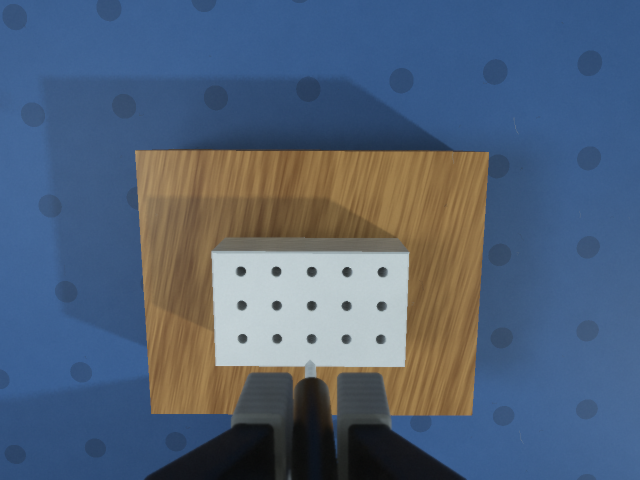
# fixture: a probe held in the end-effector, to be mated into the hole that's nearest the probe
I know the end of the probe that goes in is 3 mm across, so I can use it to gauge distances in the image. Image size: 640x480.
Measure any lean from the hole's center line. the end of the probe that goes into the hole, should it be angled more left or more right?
right

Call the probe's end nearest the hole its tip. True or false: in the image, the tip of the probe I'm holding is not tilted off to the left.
False

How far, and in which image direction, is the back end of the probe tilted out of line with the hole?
2° to the right

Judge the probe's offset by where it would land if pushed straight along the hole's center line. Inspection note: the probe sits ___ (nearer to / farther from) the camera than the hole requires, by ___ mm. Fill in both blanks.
Farther from, 2.0 mm

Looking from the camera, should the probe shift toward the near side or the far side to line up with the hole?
Near side

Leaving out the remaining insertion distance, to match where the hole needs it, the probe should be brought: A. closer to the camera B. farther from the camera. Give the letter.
A
